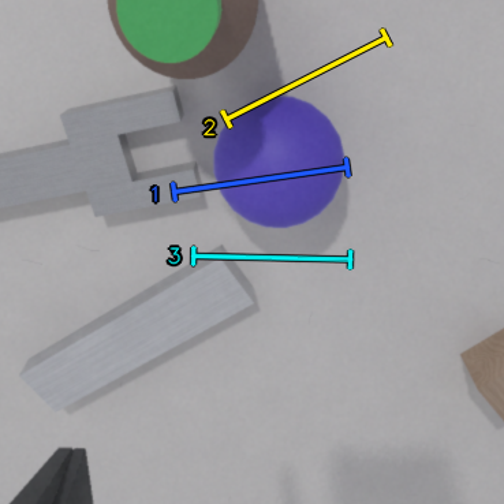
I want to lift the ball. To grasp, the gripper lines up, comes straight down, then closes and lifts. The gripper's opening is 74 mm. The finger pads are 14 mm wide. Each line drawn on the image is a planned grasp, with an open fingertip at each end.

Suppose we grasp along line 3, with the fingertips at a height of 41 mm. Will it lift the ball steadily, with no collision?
No.
